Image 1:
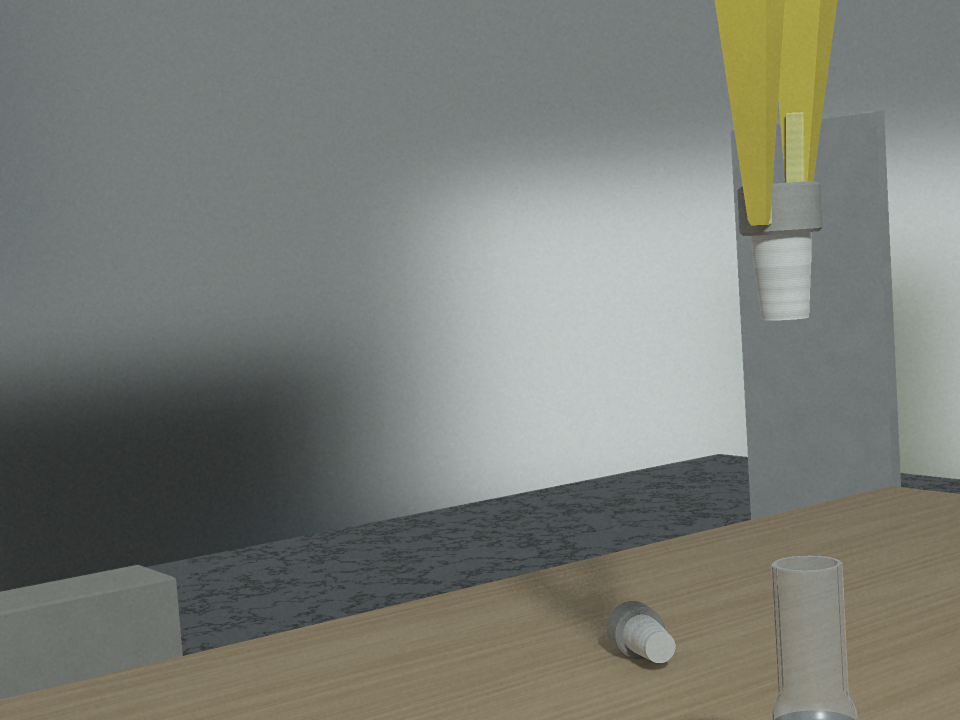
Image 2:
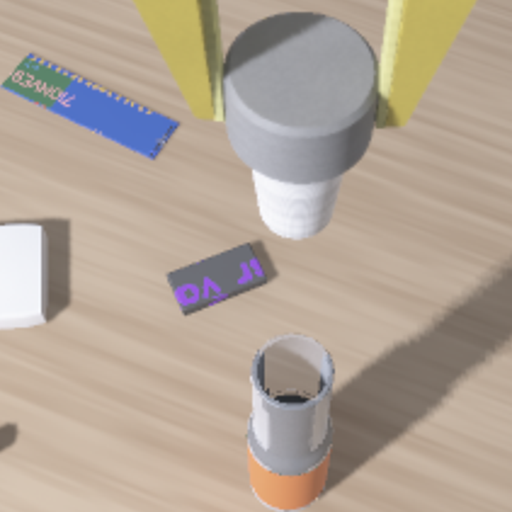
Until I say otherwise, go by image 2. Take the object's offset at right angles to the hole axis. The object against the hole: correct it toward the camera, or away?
toward the camera
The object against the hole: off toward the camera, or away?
away
